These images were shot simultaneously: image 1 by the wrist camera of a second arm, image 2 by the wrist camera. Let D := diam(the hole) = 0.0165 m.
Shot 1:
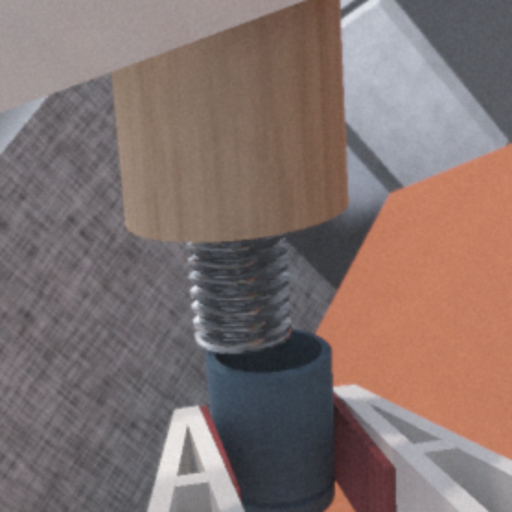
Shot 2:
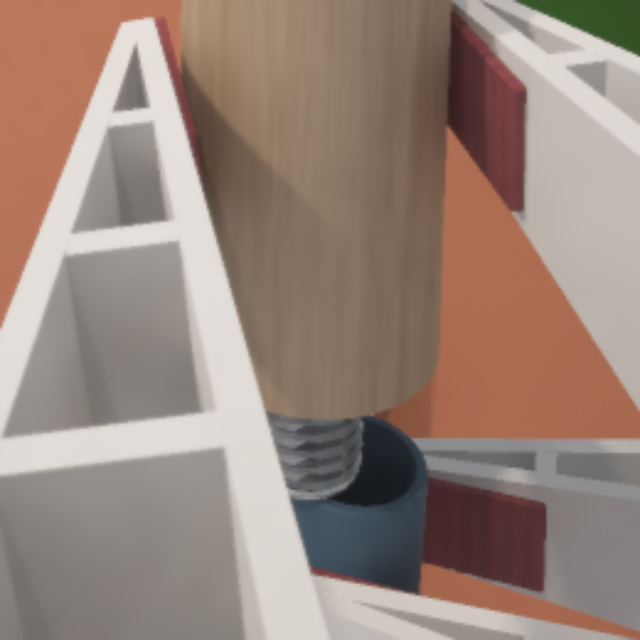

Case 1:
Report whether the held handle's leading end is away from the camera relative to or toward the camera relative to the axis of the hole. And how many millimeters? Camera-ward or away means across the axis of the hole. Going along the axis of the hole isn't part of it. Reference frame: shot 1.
5.9 mm away
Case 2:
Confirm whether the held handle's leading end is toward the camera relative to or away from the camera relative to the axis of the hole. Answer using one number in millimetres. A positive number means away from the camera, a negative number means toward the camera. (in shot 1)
5.9
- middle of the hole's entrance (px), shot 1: (267, 350)
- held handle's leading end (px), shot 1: (242, 336)
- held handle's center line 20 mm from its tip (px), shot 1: (234, 216)
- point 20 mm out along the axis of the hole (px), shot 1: (260, 224)
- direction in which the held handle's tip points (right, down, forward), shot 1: [0.14, 0.90, 0.41]
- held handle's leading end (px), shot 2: (301, 458)
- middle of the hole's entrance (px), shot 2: (353, 458)
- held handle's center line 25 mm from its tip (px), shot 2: (305, 301)
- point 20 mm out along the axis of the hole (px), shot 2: (358, 334)
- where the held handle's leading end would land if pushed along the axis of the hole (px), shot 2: (301, 459)
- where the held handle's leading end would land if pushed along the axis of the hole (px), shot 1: (242, 337)
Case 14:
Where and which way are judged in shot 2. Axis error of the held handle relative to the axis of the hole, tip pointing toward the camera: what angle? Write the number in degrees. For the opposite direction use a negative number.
0
